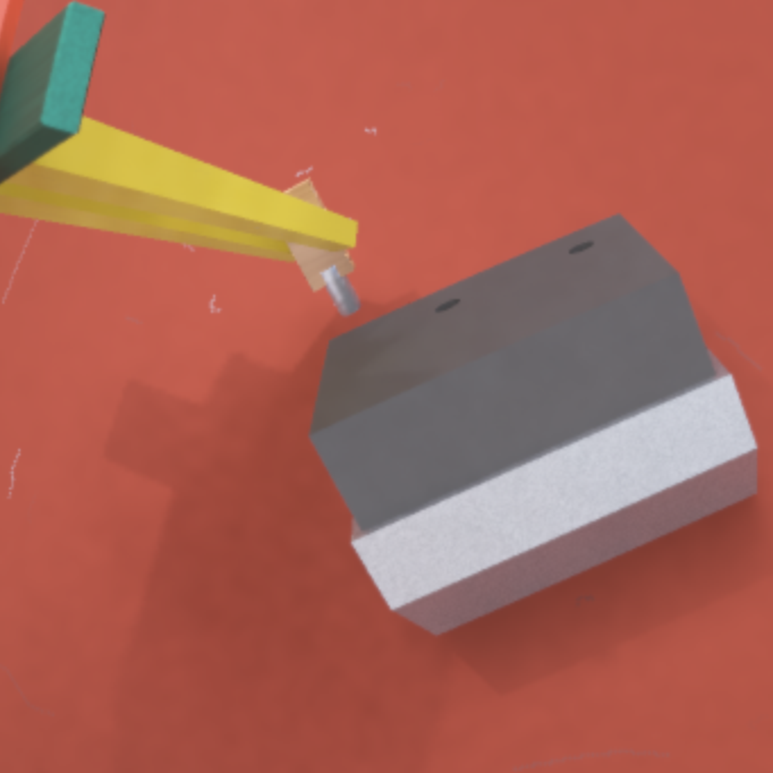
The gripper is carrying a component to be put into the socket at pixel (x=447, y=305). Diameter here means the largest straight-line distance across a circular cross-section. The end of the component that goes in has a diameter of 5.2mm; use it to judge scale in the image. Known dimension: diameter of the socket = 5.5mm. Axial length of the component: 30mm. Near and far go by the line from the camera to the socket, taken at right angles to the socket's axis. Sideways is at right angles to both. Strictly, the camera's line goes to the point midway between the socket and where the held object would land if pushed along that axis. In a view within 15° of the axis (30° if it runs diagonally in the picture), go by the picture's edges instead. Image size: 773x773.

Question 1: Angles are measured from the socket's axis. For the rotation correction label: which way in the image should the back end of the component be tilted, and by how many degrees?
Right, 3°

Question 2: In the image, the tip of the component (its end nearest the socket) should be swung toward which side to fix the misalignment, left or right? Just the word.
left

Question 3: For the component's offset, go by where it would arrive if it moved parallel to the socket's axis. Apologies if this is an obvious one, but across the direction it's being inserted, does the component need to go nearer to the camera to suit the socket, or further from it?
nearer

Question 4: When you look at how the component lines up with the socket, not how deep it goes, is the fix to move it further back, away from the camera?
No

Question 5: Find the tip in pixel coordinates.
(352, 310)

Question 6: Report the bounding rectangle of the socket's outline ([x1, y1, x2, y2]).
[434, 298, 460, 312]

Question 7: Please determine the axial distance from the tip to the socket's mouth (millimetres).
1.9 mm

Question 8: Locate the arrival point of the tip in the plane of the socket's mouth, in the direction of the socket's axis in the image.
(355, 318)
